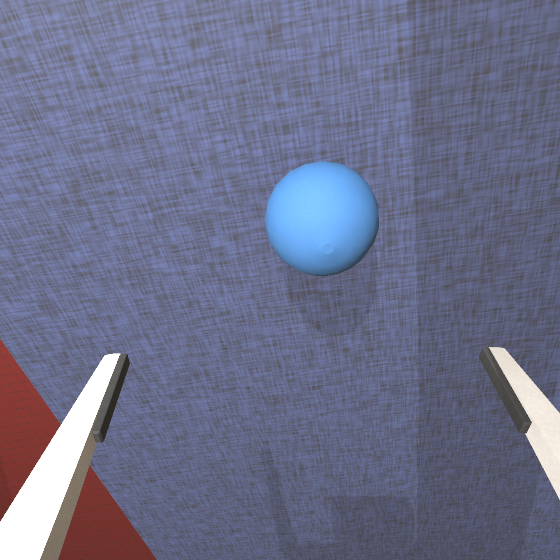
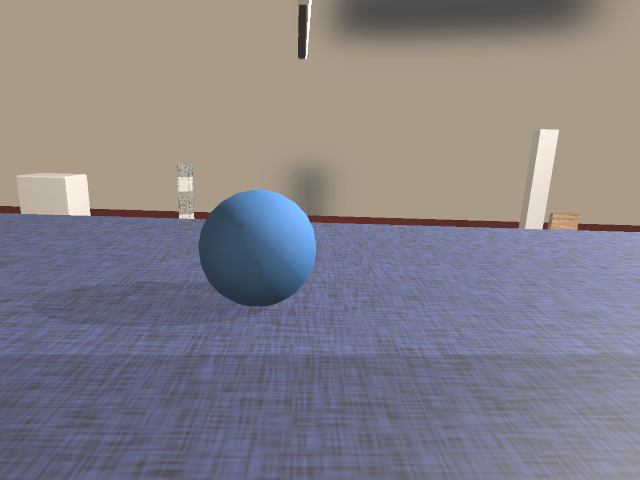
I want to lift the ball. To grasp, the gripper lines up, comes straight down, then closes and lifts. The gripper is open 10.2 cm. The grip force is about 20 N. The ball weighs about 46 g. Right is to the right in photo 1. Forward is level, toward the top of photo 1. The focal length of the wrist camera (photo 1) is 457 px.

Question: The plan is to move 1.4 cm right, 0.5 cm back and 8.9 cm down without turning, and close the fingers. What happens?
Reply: It's held firmly, and lifts cleanly.
